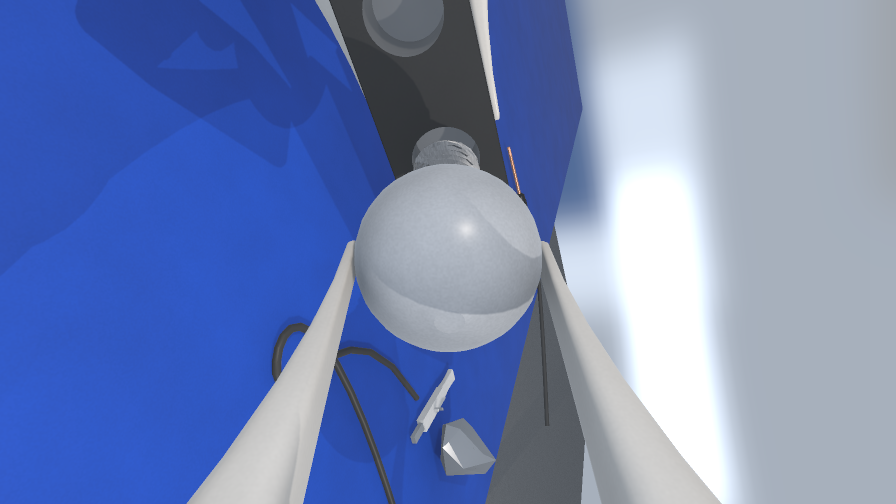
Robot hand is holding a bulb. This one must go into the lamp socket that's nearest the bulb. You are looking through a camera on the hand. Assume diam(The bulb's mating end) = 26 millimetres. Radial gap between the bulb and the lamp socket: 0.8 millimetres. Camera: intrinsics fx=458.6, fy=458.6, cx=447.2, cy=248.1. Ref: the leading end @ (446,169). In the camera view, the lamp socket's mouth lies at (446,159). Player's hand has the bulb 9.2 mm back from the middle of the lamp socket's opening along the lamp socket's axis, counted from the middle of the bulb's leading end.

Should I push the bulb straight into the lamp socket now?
Yes. It's lined up and straight, so guide it straight in.
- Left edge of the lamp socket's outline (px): (412,160)
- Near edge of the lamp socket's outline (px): (445,126)
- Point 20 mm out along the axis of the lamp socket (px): (446,182)
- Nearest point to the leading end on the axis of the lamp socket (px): (446,169)
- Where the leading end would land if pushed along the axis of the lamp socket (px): (446,159)
